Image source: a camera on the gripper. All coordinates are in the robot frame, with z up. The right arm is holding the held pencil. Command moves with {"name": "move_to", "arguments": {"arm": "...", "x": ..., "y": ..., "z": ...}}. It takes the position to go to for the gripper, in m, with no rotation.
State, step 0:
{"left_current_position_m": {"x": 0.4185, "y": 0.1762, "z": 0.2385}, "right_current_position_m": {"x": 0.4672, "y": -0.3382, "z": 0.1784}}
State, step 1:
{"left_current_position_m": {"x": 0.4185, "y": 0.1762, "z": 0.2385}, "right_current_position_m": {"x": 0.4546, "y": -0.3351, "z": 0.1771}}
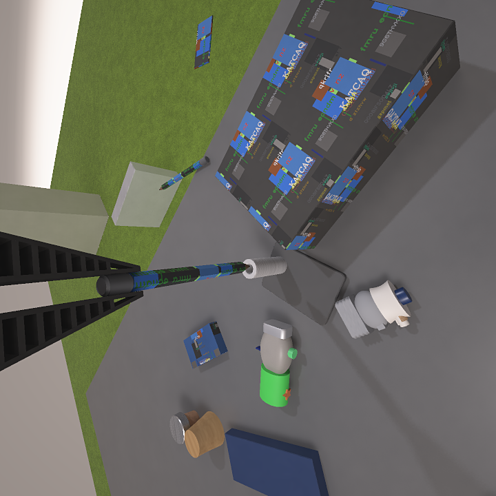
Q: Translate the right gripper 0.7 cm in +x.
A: {"name": "move_to", "arguments": {"arm": "right", "x": 0.4616, "y": -0.3351, "z": 0.1771}}
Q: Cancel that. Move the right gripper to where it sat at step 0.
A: {"name": "move_to", "arguments": {"arm": "right", "x": 0.4672, "y": -0.3382, "z": 0.1784}}
